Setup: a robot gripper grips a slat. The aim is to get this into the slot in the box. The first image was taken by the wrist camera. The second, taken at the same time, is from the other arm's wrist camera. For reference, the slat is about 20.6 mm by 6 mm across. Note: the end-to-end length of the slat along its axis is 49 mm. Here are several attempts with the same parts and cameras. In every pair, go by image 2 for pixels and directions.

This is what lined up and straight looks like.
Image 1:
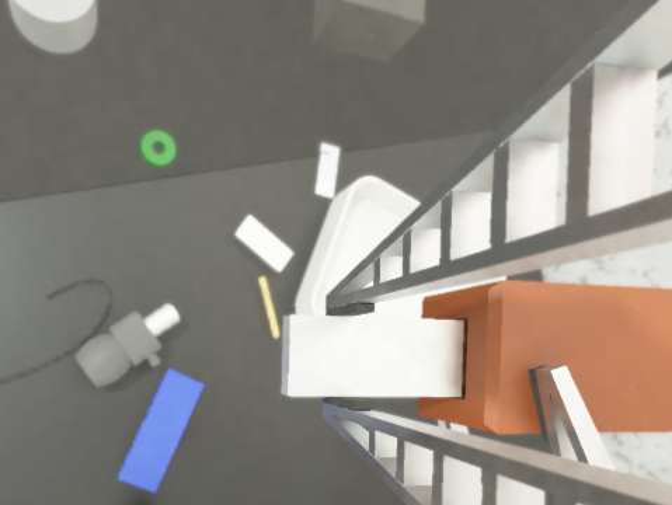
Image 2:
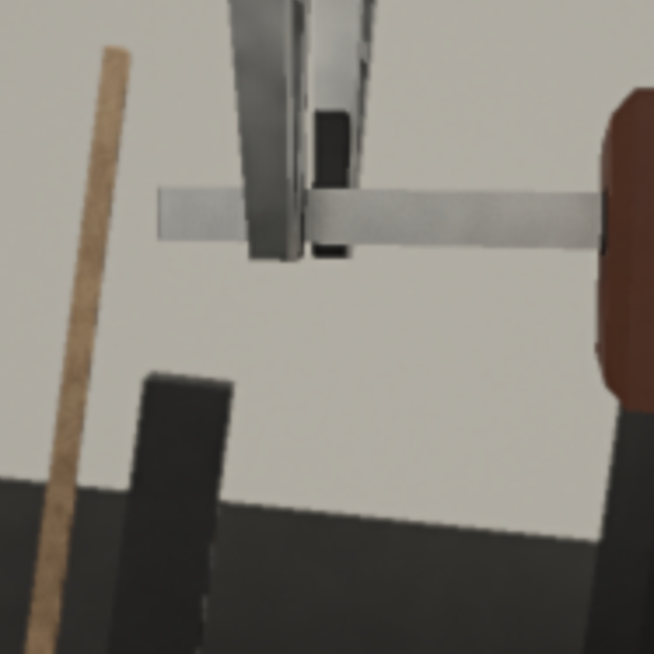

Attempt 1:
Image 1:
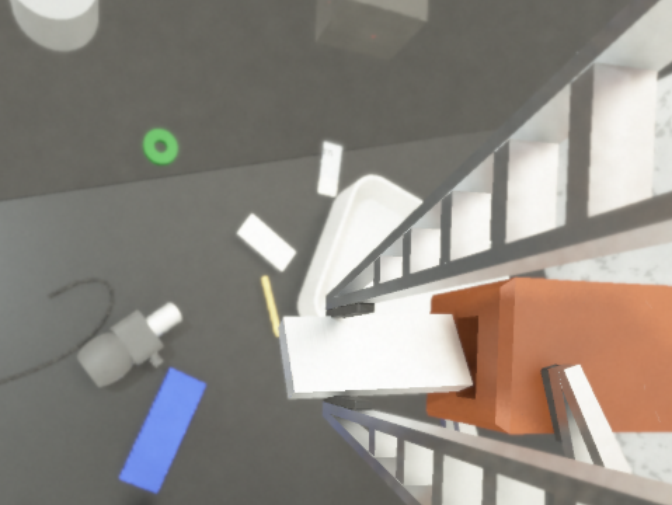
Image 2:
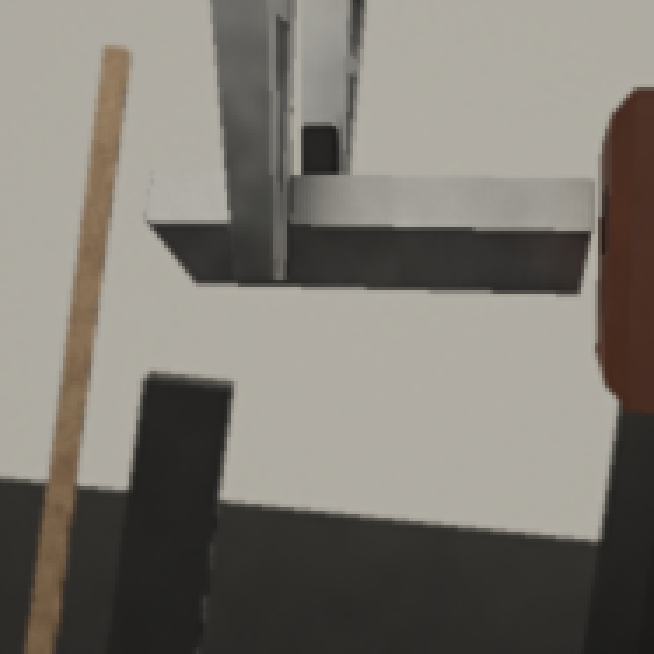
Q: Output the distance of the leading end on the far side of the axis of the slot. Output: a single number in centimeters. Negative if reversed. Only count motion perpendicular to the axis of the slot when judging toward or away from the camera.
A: 0.13
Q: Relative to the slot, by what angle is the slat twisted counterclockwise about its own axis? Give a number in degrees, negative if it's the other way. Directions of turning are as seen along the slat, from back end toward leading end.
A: 21.9
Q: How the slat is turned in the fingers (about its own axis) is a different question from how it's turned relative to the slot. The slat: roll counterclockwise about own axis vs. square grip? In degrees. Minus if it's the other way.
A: 21.9
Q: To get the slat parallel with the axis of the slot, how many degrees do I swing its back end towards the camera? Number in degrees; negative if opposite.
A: -2.7
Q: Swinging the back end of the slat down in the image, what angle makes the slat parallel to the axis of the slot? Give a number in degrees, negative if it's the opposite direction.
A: 0.2

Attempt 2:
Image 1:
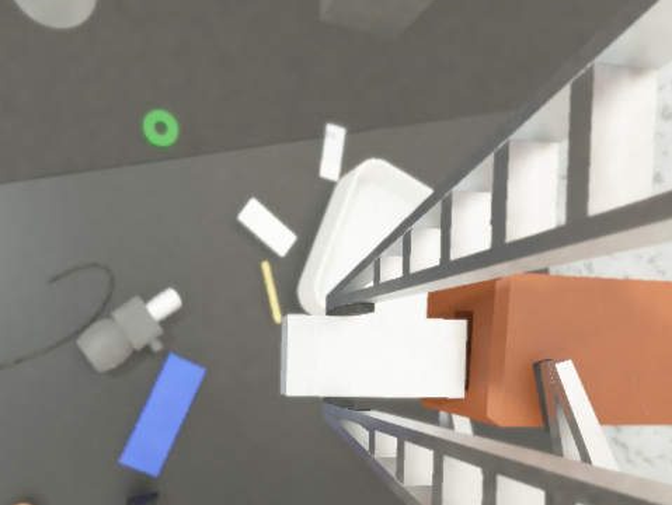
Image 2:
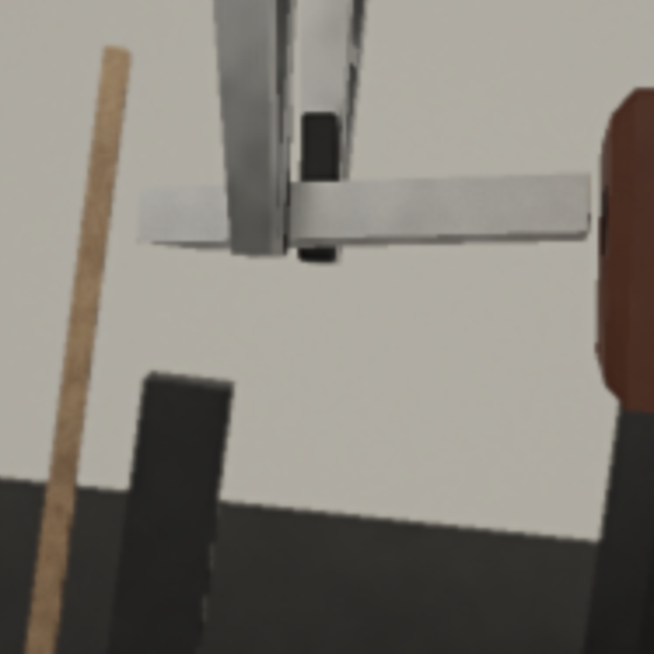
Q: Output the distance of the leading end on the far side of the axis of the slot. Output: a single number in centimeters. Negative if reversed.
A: -0.22
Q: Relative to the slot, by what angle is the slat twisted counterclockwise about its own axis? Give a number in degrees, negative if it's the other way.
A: 2.3
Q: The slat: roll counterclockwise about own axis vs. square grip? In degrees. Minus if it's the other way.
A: 0.0
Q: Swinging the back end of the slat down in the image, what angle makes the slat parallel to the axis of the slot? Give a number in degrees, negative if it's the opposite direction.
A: -2.5
